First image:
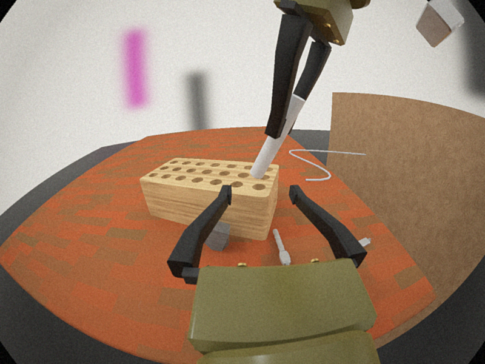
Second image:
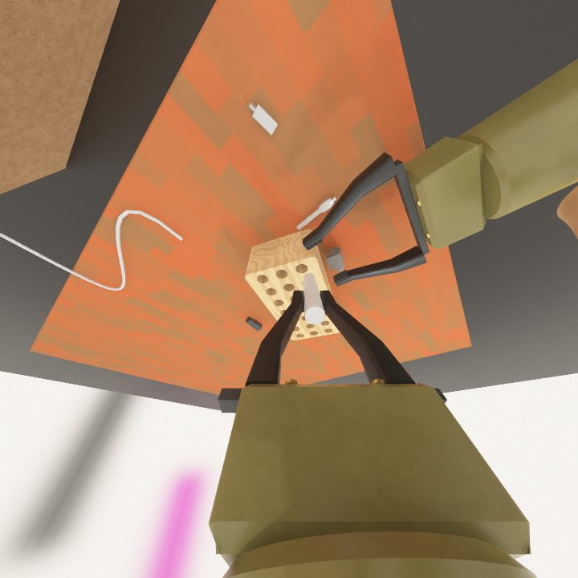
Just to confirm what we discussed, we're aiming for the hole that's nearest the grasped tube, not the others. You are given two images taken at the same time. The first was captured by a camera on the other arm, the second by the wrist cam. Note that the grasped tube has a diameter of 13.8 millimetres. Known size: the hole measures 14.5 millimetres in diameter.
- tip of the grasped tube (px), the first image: (256, 174)
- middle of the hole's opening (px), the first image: (259, 186)
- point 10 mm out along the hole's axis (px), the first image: (259, 178)
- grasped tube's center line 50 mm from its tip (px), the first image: (279, 131)
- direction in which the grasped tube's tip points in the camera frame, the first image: [-0.35, 0.70, 0.62]
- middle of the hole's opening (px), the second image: (301, 268)
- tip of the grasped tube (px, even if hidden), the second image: (309, 278)
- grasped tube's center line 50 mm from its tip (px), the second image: (311, 296)
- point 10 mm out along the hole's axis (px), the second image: (302, 274)
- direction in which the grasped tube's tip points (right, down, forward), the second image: [0.04, -0.35, 0.94]
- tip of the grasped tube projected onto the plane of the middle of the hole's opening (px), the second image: (308, 268)
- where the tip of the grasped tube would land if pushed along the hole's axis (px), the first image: (256, 189)
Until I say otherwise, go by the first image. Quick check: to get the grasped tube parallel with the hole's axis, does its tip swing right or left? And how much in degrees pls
right, 24°
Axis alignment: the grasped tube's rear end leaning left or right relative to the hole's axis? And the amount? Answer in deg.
right, 24°
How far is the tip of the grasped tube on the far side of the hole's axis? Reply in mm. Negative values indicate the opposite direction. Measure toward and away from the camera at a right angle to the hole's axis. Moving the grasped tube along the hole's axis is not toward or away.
-6.7
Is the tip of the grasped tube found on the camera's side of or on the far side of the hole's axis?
camera's side
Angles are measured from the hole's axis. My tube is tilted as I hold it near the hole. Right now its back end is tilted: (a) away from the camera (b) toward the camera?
b
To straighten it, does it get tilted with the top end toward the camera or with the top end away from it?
Top away
